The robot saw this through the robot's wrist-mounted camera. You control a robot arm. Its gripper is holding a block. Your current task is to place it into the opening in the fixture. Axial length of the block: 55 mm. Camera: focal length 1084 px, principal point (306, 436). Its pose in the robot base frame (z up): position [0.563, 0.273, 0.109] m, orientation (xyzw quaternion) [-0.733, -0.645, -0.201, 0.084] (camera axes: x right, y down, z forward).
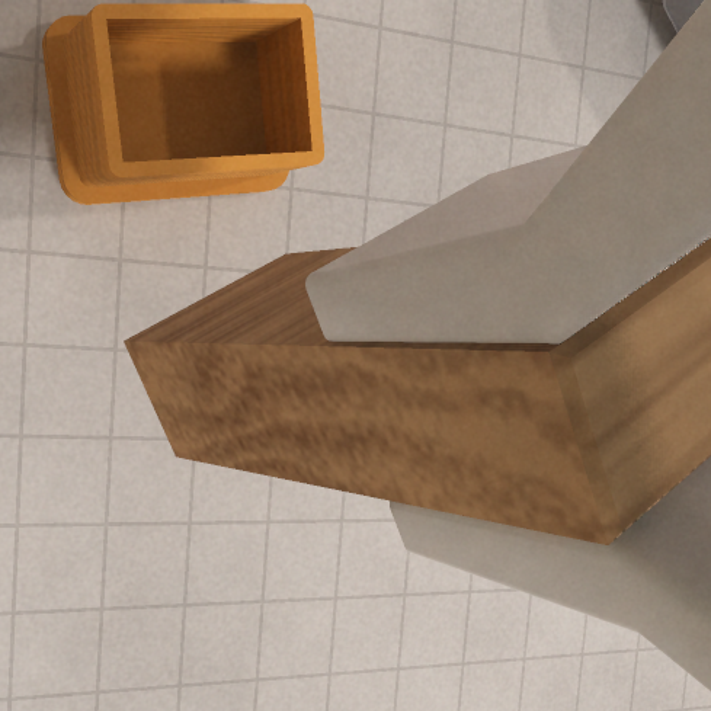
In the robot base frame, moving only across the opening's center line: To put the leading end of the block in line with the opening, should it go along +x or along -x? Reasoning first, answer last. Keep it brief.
Move down in the image ≈ -27.9 mm, along [1.00, 0.06, 0.00]
Move farther from the camera ≈ 9.2 mm, along [-0.06, 1.00, 0.00]
x: -27.9 × 1.0 + 9.2 × -0.06 = -28.5 mm
Final answer: -x
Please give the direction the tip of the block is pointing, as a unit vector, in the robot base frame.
[0.02, -0.20, -0.98]
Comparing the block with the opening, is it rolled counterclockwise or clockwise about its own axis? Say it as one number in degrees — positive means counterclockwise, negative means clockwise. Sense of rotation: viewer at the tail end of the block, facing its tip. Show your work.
Across its tip, its midline runs from (207, 302) to (248, 401)
Matched to the opening, that would run from (222, 297) to (234, 407)
So it's rolled about 19° counterclockwise
Final answer: 19
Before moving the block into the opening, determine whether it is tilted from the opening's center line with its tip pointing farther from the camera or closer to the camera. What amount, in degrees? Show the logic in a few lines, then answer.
If it were straight, the block would be seen about 20° from end-on
It's seen about 31° from end-on
Its tail end leans 31 - 20 = 11° farther from the camera, so its tip points closer to the camera
Final answer: Closer, 11°
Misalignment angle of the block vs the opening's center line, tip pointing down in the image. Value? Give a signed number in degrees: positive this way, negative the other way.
0
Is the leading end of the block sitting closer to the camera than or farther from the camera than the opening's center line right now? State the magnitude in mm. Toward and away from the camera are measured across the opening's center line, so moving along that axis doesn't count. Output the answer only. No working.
Closer, 9.2 mm
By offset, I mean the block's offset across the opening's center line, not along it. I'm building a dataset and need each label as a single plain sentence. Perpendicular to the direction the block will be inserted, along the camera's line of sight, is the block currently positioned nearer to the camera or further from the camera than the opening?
It is positioned nearer to the camera.
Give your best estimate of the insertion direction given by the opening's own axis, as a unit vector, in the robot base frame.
[0.00, 0.00, -1.00]
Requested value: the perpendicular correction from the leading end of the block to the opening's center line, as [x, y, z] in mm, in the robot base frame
[-28.4, 7.4, 0.0]
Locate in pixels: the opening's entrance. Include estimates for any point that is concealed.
(214, 88)
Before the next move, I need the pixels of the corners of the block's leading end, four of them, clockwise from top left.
(129, 344), (279, 263), (316, 360), (175, 446)
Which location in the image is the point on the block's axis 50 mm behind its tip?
(626, 368)
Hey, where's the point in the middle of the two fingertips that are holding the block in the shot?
(452, 361)
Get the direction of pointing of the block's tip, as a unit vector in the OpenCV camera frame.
[-0.58, -0.08, 0.81]
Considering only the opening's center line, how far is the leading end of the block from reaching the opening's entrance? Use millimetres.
16.9 mm
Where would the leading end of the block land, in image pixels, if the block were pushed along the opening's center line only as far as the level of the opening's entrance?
(179, 343)
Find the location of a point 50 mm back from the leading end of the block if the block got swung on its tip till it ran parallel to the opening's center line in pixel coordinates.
(504, 407)
